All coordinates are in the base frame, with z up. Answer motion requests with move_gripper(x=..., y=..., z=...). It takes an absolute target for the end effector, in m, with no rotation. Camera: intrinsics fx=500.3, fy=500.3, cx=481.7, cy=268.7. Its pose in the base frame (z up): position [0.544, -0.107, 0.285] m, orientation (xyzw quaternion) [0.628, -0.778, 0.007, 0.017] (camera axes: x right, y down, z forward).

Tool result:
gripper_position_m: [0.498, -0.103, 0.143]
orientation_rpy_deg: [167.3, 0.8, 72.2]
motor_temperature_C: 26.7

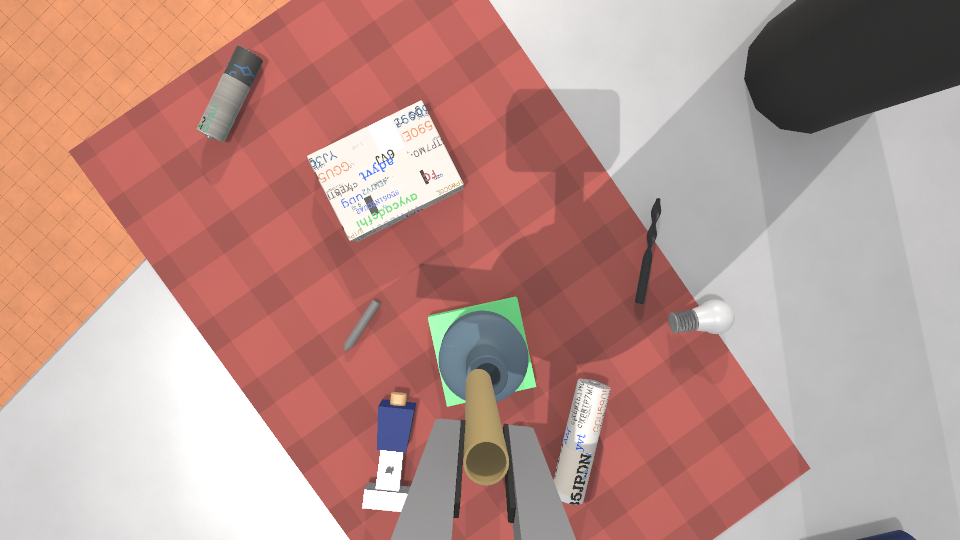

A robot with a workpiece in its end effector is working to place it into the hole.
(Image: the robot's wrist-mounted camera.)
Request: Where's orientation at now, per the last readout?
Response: [167.3, 0.8, 72.2]

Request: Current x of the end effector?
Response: 0.498 m

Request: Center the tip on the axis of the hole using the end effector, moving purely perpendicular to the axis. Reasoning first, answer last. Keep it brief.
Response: Now at [0.498, -0.103, 0.143]
Move by [0.001, -0.004, 0.000]
x: 0.498 + 0.001 = 0.499
y: -0.103 - 0.004 = -0.107
z: 0.143 + 0.000 = 0.143
Answer: move_gripper(x=0.499, y=-0.107, z=0.143)
